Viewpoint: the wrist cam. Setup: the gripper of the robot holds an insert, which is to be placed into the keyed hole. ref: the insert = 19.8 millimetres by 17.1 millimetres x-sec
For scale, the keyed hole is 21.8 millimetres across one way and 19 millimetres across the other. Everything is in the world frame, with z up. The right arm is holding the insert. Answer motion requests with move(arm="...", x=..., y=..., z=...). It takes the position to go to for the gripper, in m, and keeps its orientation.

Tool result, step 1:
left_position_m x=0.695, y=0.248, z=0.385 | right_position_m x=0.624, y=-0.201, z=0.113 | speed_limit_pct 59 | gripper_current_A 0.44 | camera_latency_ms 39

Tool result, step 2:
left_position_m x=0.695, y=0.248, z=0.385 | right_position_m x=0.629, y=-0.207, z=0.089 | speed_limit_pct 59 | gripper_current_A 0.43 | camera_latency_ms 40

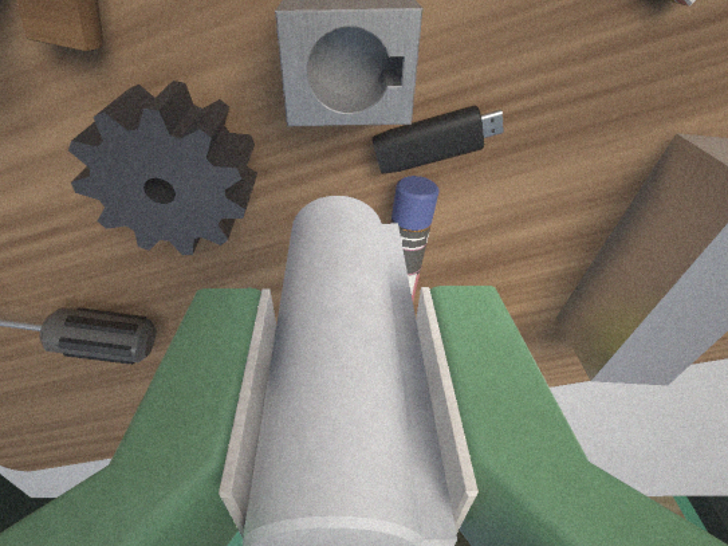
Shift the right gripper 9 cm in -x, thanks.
move(arm="right", x=0.539, y=-0.207, z=0.089)
